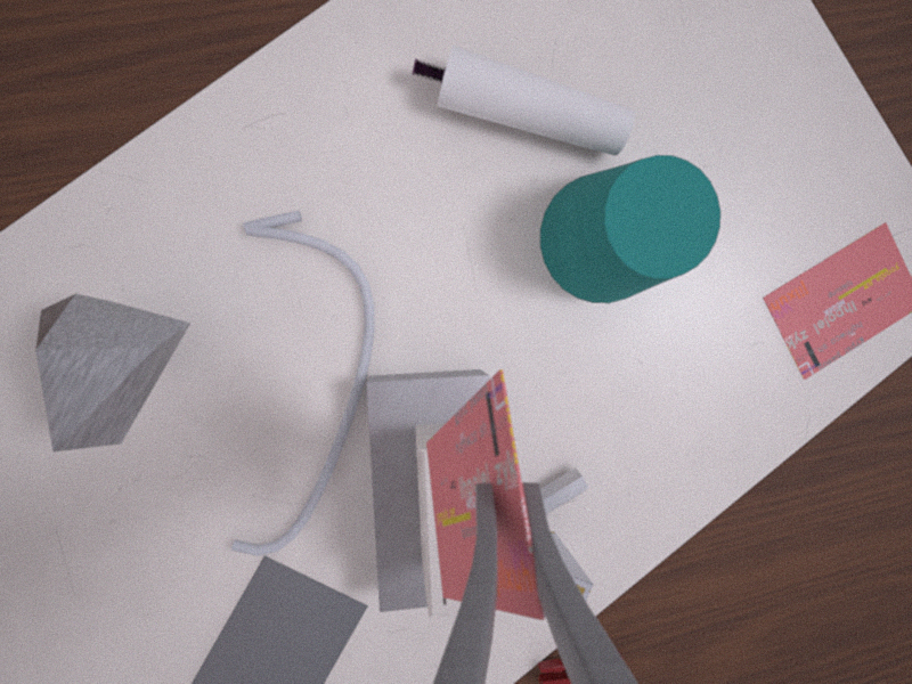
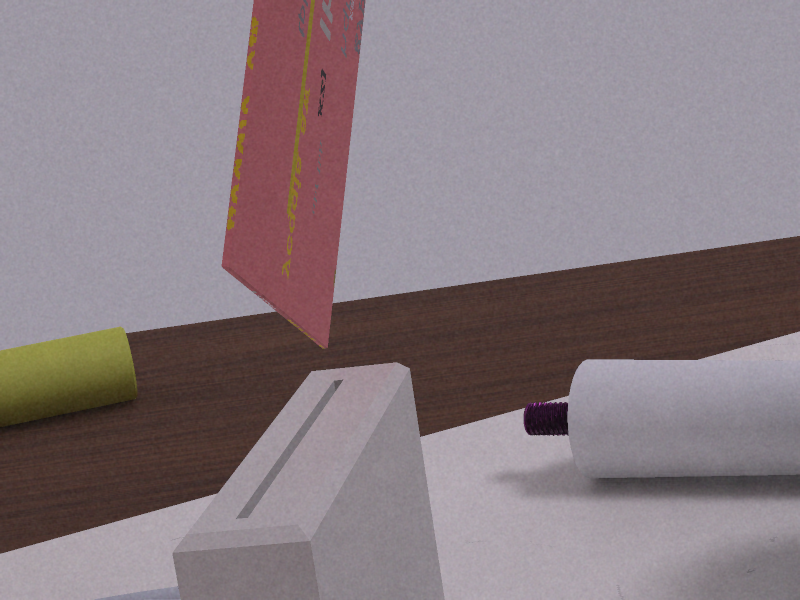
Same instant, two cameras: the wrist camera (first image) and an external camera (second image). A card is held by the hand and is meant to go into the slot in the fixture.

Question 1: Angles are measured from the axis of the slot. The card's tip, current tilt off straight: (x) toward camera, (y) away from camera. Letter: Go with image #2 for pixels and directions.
x

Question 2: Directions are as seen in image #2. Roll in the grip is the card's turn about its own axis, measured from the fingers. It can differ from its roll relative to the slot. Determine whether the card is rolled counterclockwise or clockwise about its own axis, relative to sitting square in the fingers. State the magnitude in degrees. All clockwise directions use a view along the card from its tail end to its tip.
6.6 deg counterclockwise

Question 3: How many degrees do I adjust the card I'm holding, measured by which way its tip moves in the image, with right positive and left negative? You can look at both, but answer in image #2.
15.7°

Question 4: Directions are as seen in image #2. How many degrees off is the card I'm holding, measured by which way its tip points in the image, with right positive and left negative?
-15.7°

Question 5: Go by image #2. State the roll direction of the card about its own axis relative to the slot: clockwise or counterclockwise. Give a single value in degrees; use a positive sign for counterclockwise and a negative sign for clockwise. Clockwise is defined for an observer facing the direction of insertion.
0.0

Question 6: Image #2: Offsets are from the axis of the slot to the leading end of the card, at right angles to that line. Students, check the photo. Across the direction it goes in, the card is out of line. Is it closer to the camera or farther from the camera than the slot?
Farther
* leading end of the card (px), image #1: (435, 516)
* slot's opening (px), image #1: (441, 537)
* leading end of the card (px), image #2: (280, 313)
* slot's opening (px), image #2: (296, 441)
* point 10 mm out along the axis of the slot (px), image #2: (282, 361)
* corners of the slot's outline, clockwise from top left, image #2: (332, 382), (342, 381), (250, 514), (237, 515)
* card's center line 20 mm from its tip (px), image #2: (297, 161)
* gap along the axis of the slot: 13.0 mm
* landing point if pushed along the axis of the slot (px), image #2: (296, 410)
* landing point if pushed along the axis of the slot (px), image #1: (432, 503)
